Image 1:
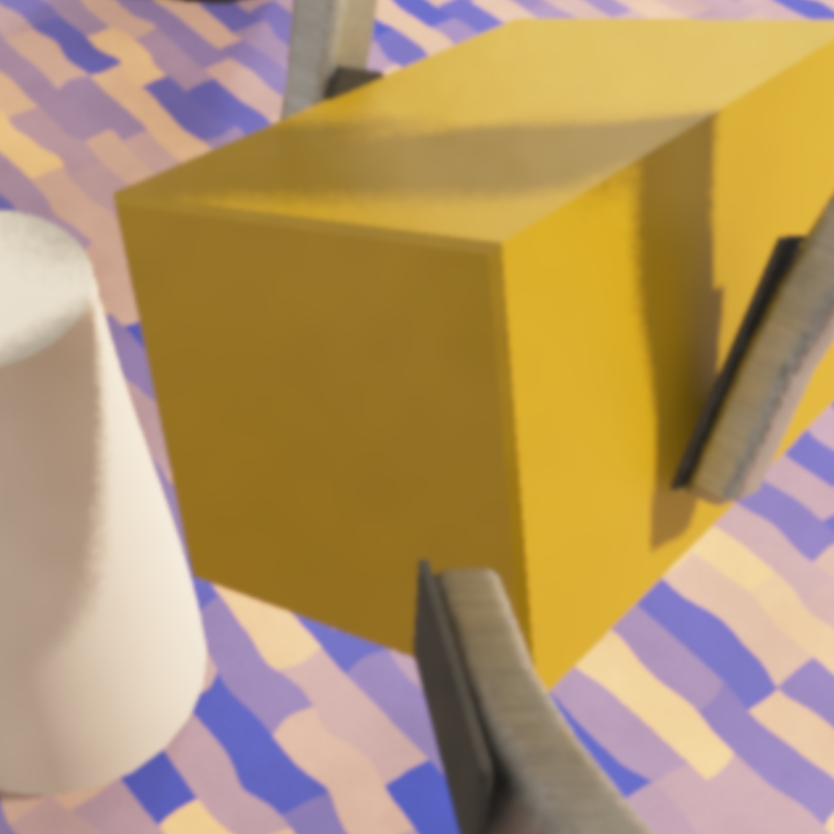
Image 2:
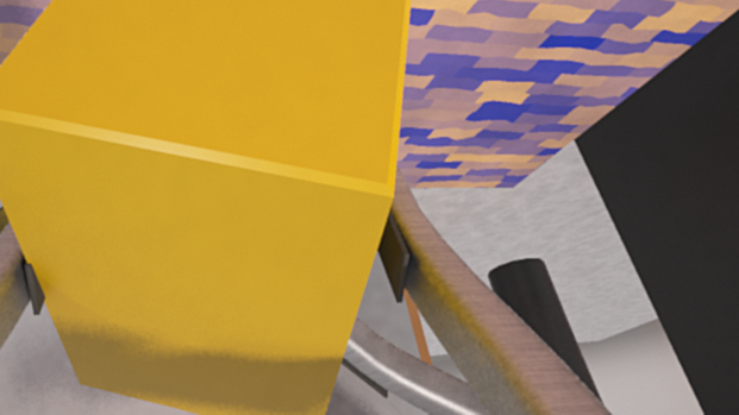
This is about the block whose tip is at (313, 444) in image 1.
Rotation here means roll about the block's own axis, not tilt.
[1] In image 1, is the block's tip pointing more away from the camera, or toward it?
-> toward

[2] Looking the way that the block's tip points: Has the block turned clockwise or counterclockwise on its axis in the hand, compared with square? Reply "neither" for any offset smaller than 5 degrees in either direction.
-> clockwise

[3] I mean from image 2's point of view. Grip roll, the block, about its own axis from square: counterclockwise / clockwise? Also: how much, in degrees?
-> clockwise, 16 degrees

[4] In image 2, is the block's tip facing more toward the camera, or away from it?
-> away

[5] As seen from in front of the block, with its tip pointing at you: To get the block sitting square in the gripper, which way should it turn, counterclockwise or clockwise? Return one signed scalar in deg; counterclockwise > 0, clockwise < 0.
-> -16

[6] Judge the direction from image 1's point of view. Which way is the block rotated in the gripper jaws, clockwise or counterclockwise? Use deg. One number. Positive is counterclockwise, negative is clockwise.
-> +16
